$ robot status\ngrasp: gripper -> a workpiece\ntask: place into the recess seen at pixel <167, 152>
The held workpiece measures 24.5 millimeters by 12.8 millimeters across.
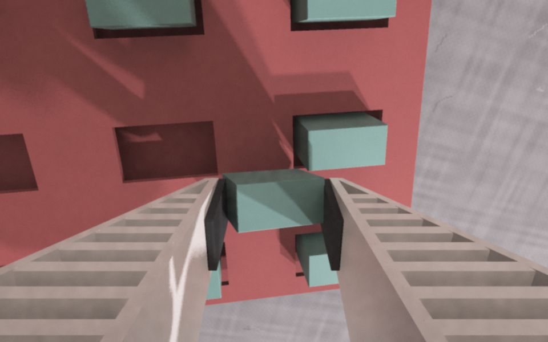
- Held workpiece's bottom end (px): (261, 190)
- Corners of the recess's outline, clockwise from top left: (111, 127), (213, 120), (218, 175), (122, 183)
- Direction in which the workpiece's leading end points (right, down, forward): [-0.30, -0.12, 0.95]
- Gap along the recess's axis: 0.005 m
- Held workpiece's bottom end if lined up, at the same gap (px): (165, 157)
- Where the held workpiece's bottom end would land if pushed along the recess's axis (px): (259, 185)
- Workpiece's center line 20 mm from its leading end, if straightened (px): (268, 219)
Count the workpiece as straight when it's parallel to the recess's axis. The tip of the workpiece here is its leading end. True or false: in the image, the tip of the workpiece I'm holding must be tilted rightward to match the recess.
True
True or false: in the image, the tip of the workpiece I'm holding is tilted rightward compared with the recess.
False
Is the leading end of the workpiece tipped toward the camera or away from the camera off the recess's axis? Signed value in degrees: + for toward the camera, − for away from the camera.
-13
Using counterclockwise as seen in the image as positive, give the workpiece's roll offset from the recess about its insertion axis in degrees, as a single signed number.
-4
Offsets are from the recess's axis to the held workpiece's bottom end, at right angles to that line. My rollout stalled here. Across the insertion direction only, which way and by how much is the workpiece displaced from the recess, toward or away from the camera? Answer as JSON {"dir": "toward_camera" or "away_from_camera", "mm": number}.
{"dir": "away_from_camera", "mm": 10}
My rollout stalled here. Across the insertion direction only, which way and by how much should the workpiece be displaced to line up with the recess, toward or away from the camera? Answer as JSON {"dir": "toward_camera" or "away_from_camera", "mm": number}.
{"dir": "toward_camera", "mm": 10}
